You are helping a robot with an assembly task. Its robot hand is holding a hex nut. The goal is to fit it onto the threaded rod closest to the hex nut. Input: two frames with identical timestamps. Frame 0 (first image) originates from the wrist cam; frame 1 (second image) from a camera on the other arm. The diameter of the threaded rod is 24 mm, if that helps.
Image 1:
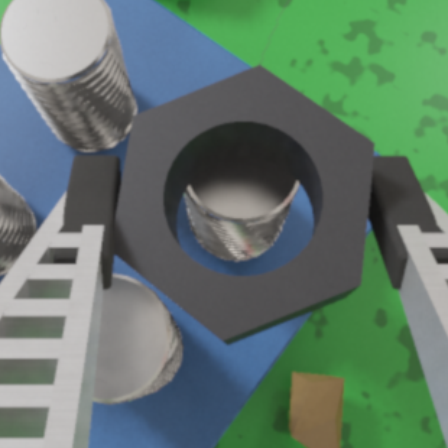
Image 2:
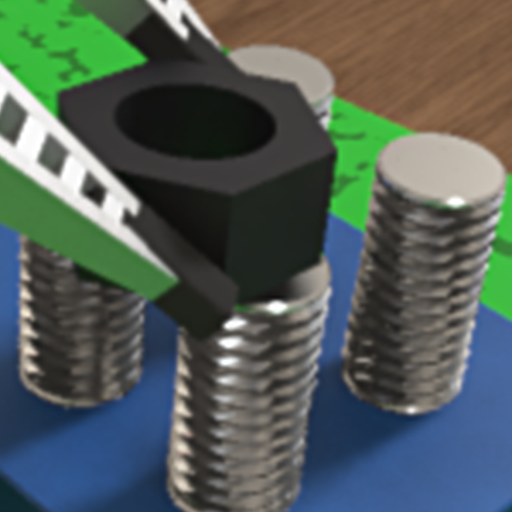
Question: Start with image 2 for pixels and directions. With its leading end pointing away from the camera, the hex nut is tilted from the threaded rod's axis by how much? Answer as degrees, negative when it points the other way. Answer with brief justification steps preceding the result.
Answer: If it were straight, the hex nut would be seen about 55° from end-on
It's seen about 58° from end-on
Its back end leans 58 - 55 = 3° away from the camera, so its leading end points towards the camera
Answer: -3
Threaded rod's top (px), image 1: x=242, y=162
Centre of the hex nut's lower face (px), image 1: x=244, y=222
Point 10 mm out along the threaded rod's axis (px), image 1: x=244, y=146
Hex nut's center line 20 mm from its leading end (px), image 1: x=242, y=197
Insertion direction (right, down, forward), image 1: [0.05, 0.24, 0.97]
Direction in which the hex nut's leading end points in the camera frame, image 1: [0.11, 0.24, 0.96]
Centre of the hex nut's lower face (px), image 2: x=185, y=235
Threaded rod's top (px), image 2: x=259, y=262
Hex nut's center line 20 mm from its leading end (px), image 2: x=195, y=122
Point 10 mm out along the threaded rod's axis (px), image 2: x=266, y=210
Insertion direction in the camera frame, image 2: [-0.08, 0.79, 0.61]
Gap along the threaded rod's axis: 3.3 mm
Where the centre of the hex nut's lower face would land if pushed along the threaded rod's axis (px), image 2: x=183, y=252
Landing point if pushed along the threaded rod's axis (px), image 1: x=243, y=225
